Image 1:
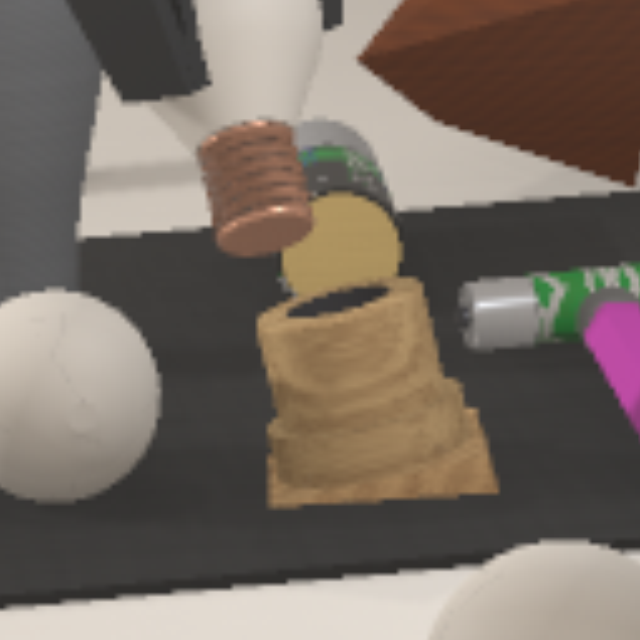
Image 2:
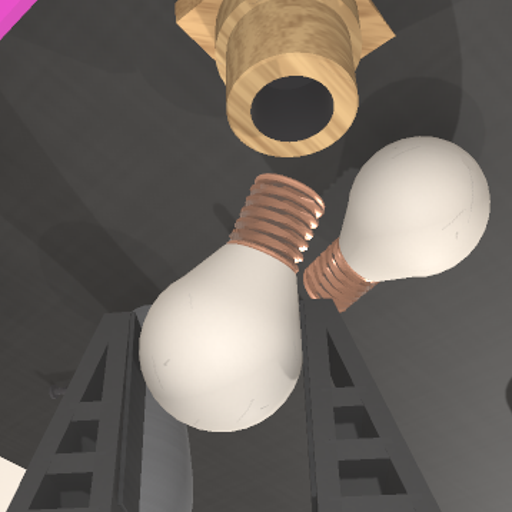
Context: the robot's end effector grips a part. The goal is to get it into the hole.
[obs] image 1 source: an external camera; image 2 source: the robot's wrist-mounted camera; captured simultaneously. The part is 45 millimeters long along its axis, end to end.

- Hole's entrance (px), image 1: [337, 301]
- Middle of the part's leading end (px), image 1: [266, 235]
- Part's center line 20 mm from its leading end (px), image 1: [236, 103]
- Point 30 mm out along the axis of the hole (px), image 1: [286, 85]
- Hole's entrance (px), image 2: [292, 110]
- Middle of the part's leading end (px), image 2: [290, 192]
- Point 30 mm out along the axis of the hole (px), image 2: [301, 245]
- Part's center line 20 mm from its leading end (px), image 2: [246, 293]
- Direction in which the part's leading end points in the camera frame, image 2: [0.40, -0.91, 0.10]
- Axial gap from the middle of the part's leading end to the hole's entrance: 10 mm
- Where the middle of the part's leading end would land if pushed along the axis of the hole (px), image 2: [288, 152]
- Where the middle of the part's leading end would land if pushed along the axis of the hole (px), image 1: [283, 305]
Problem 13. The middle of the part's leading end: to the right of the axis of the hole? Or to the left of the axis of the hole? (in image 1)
Left
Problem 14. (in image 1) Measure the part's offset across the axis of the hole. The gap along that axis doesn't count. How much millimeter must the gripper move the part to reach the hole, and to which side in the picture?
7 mm to the right
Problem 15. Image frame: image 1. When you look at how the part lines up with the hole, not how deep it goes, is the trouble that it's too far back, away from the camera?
Yes
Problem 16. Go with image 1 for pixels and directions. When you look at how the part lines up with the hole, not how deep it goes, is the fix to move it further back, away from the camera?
No
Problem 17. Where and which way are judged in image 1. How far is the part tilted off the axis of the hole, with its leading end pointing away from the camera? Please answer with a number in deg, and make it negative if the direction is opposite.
-33
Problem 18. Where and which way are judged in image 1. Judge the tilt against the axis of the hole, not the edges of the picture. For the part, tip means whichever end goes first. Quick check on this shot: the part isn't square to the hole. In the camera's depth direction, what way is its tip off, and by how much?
Toward the camera, 33°
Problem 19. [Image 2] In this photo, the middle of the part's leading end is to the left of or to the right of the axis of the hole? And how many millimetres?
1 mm left
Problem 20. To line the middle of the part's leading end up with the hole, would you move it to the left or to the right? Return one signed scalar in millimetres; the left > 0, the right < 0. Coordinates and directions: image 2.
-1
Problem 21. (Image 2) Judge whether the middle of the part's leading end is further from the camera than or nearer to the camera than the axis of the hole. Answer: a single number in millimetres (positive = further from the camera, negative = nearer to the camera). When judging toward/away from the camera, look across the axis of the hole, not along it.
10
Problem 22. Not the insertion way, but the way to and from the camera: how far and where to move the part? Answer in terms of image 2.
10 mm closer to the camera
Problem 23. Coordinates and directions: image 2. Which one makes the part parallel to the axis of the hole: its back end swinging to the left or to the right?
Right
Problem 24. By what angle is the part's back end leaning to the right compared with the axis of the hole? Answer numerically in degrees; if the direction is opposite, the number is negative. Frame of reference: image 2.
-26
